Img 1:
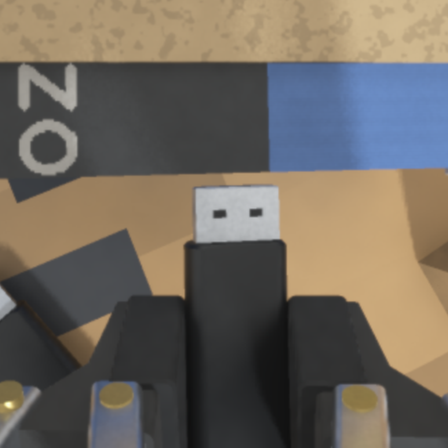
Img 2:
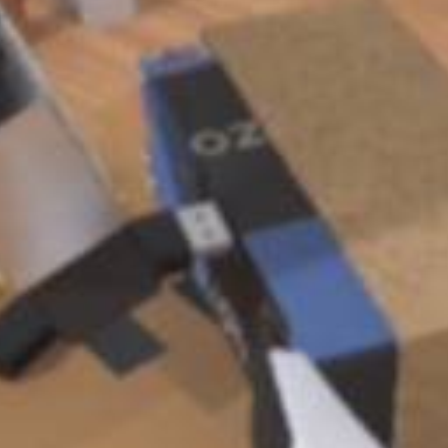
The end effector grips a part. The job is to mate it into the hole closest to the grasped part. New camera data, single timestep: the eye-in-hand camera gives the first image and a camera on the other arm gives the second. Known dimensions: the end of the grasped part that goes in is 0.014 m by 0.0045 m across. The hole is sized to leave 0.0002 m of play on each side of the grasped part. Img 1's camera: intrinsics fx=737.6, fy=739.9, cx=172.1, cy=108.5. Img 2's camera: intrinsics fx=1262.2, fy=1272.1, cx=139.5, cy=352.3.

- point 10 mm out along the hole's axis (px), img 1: (194, 228)
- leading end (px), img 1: (233, 186)
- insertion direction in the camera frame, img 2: [0.96, -0.25, 0.14]
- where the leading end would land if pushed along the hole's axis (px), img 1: (233, 172)
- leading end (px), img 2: (222, 228)
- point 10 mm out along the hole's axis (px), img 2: (185, 256)
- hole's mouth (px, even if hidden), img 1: (193, 171)
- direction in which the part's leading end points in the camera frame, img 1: [-0.02, -1.00, 0.04]
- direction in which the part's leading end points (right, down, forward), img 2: [0.96, -0.25, 0.14]
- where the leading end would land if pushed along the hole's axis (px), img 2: (232, 226)
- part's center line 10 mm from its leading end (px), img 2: (179, 239)
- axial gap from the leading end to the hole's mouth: 2 mm

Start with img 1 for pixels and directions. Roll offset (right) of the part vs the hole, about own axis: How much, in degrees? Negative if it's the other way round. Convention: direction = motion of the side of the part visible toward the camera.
1.8

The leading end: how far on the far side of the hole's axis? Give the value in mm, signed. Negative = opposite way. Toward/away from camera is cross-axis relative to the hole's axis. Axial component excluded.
-8

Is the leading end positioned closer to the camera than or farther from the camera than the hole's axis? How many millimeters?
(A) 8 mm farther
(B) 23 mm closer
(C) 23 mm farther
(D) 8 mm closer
D

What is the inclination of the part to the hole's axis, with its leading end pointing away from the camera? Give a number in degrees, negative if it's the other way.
0.0
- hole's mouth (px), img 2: (227, 245)
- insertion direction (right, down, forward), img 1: [-0.02, -1.00, 0.04]
